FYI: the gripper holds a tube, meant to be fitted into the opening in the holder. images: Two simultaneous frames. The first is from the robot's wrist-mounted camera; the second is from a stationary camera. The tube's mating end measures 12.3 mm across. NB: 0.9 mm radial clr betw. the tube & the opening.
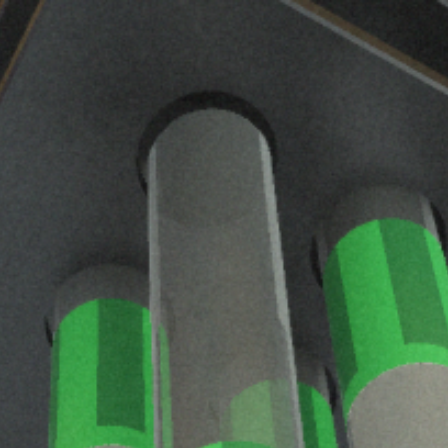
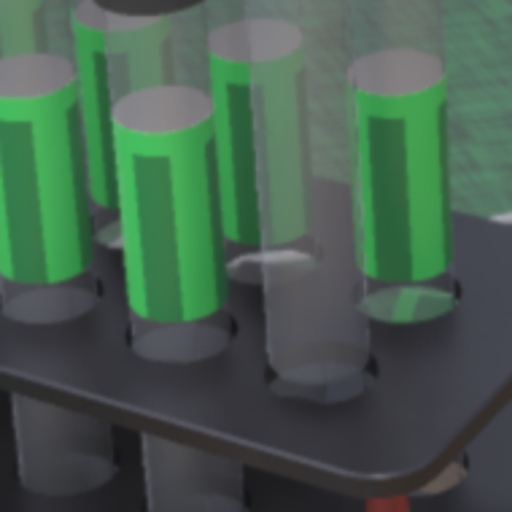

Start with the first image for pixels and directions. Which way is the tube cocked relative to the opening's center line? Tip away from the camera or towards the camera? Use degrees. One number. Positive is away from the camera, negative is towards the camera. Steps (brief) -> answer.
Tip at (208, 163)
30 mm back along its center line: (221, 339)
If it were straight, that would be at (221, 323)
The difference has a component of 16.6 px away from the camera
At about 10.13 px/mm, that's 16.6 / 10.13 = 1.6 mm
Its tail end leans asin(1.6 / 30) = 3° that way, so its tip points towards the camera
Answer: -3

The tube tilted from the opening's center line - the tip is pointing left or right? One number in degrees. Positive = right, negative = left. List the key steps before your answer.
Tip at (208, 163)
30 mm back along its center line: (221, 339)
If it were straight, that would be at (221, 323)
The difference has a component of 1.9 px left
At about 11.44 px/mm, that's 1.9 / 11.44 = 0.2 mm
Its tail end leans asin(0.2 / 30) = 0° that way
Answer: 0

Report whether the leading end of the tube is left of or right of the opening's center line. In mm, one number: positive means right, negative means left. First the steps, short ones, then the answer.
Tip at (208, 163), opening at (206, 161)
Gap along the axis ≈ 1.7 mm
Pushed straight in, it lands at (207, 155)
Its miss has a component of 1.4 px right
Scale that way ≈ 10.06 px/mm
Offset = 1.4 / 10.06 = 0.1 mm
Answer: 0.1

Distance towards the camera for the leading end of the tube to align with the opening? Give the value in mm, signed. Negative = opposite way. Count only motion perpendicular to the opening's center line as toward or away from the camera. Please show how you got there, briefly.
The first image: tip at (208, 163), opening at (206, 161)
The second image: tip at (319, 362), opening at (321, 372)
Let g be the gap along the axis, d the offset away from the first image's camera, and s the offset to the right in the first image
s ≈ 0.1 mm
In the first image it looks 0.2 mm out along the axis: 0.44 g + 0.9 d = 0.2
In the second image it looks 1.1 mm out along the axis: 0.84 g + 0.53 d - 0.01 s = 1.1
Solving: g = 1.7 mm, d = -0.6 mm
Answer: -0.6

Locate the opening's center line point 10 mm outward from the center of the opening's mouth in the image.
(210, 209)

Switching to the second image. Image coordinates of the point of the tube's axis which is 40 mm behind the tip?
(301, 61)

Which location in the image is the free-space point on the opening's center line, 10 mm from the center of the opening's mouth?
(317, 301)

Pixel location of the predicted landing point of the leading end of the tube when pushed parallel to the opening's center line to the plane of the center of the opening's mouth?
(320, 374)

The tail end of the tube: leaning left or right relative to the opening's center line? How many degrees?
0 degrees
